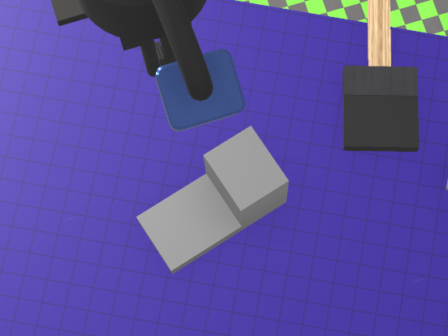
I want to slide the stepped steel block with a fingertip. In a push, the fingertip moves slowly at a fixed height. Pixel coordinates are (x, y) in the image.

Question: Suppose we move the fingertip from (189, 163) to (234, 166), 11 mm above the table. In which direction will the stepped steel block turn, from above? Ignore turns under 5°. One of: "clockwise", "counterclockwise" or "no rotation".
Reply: clockwise
